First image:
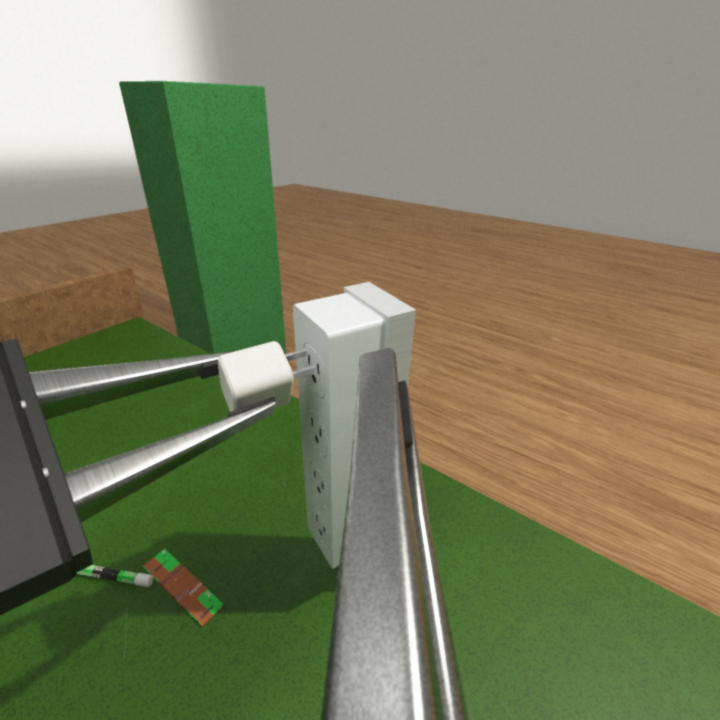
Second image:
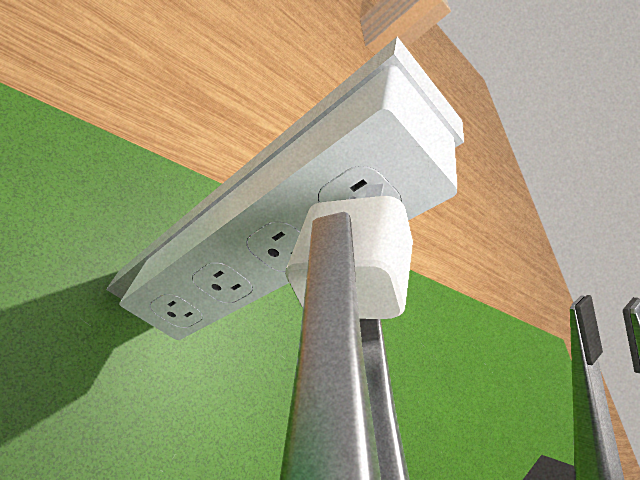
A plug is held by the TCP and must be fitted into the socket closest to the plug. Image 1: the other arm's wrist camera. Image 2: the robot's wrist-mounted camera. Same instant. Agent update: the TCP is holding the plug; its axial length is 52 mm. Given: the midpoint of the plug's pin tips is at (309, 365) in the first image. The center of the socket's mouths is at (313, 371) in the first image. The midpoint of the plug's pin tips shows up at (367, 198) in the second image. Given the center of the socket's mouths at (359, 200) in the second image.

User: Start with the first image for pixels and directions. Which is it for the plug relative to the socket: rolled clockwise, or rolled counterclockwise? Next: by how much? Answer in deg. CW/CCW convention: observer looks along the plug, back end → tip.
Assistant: 27° clockwise

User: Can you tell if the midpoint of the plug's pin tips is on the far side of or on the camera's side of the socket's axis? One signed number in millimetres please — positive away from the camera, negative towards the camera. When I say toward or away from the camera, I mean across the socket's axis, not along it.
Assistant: -2.9

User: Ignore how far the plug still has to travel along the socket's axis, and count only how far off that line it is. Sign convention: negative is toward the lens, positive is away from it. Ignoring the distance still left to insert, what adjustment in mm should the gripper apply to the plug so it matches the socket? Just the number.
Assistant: 2.9

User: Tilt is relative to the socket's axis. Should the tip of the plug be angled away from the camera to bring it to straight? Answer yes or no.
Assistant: yes

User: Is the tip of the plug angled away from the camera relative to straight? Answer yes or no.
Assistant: no
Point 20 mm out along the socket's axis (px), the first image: (284, 380)
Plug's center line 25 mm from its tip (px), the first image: (271, 376)
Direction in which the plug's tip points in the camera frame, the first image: [0.87, -0.27, 0.42]
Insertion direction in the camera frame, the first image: [0.85, -0.26, 0.46]
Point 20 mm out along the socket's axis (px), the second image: (352, 232)
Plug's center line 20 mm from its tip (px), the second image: (359, 231)
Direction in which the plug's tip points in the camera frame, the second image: [0.23, -0.68, 0.69]
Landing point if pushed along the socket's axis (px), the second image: (368, 195)
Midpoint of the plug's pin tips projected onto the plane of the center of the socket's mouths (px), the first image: (313, 363)

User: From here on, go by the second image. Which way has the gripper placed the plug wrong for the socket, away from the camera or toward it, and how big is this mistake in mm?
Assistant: Toward the camera, 4.0 mm.

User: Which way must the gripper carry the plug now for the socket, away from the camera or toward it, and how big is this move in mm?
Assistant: Away from the camera, 4.0 mm.
